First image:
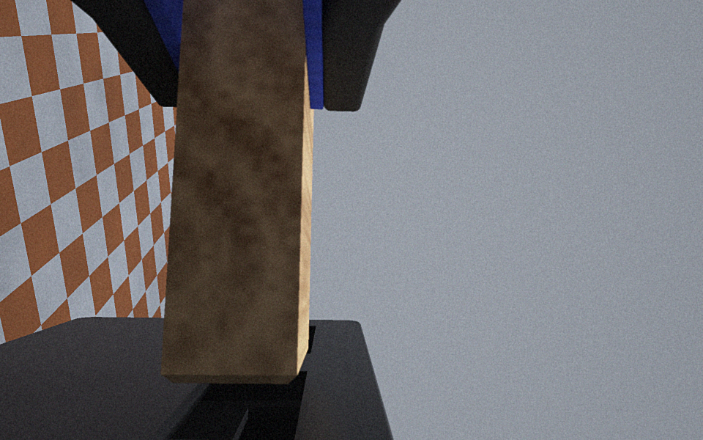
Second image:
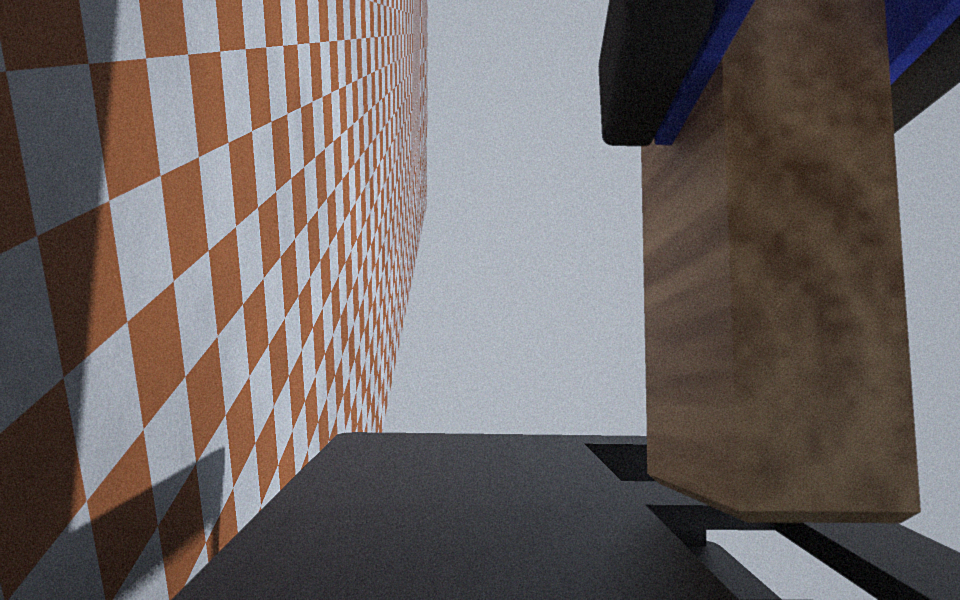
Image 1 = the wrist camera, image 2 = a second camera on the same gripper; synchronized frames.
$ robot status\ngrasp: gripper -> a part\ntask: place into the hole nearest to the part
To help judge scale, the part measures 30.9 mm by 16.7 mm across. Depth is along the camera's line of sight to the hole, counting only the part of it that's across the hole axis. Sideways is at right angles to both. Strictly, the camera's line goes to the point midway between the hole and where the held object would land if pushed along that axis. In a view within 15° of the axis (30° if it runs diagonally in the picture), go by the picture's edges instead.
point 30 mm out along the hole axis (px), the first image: (249, 197)
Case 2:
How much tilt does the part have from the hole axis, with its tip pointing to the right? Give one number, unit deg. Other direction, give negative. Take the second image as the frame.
2.5
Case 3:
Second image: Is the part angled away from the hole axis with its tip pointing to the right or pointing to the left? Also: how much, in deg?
2.5 degrees right
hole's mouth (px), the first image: (244, 398)
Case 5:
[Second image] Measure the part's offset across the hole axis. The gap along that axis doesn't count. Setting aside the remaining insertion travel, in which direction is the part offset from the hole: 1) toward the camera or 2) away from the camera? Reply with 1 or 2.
2
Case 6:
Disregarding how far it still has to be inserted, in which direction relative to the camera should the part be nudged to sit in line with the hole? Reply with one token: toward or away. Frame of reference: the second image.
toward
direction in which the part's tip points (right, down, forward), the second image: [-0.01, 0.99, -0.14]
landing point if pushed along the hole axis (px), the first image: (247, 395)
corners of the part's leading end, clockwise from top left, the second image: (659, 483), (767, 484), (900, 523), (747, 522)
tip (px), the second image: (759, 500)
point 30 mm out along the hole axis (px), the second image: (762, 268)
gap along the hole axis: 4.3 mm
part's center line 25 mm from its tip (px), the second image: (750, 278)
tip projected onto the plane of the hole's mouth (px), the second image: (758, 539)
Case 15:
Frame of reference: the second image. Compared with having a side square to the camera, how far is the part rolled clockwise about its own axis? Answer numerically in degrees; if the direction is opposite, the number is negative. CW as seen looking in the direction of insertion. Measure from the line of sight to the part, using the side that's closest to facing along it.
-22.7
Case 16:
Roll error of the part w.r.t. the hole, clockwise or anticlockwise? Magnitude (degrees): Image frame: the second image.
0.1 degrees anticlockwise
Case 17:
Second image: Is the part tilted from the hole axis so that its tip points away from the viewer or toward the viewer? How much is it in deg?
5.7 degrees toward
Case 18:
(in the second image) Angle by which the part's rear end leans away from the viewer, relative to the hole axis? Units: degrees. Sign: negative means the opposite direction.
5.7
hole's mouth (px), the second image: (760, 543)
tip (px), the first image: (248, 366)
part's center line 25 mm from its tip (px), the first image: (254, 203)
